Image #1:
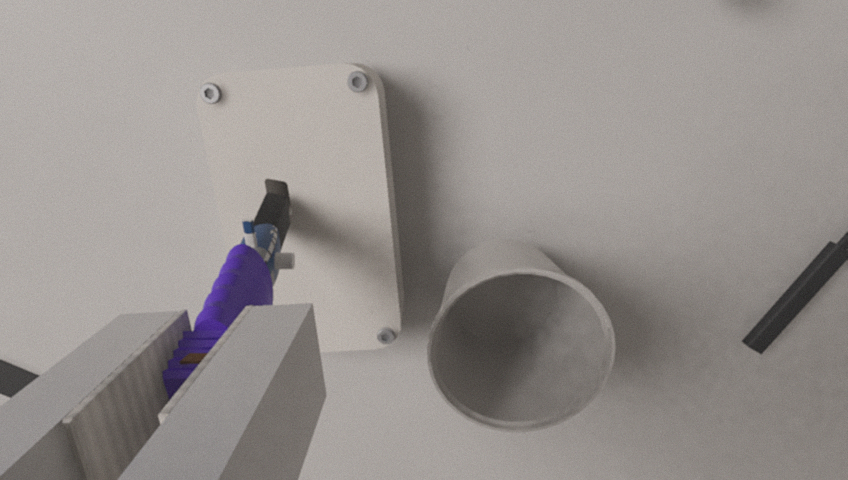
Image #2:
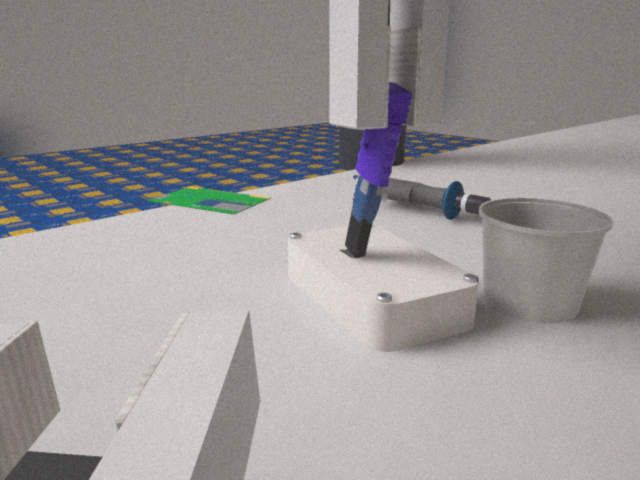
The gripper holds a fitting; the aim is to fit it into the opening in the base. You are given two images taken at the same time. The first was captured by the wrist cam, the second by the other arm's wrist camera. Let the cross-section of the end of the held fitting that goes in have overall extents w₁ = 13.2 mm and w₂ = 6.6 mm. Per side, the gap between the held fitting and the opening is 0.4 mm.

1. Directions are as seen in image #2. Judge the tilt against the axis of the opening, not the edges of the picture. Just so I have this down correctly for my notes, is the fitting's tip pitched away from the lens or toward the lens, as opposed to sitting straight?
Away

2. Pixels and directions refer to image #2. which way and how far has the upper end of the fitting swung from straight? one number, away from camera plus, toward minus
-10°

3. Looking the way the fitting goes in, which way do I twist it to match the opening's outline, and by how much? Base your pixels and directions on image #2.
Counterclockwise, 6°

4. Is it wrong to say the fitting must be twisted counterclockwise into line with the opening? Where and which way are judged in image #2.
No

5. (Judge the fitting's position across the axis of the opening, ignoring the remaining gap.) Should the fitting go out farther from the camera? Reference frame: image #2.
Yes

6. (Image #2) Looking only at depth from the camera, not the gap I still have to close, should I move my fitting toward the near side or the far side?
Toward the far side.

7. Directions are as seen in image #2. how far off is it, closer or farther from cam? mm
closer, 3 mm

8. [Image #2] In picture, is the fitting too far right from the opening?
Yes

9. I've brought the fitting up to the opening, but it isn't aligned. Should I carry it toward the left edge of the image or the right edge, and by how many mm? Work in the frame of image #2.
The left edge, 2 mm

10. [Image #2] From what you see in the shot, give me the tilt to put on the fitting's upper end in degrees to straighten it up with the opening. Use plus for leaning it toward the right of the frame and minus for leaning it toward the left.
-9°

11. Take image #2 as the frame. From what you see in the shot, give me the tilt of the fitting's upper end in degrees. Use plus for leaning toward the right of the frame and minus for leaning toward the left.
9°
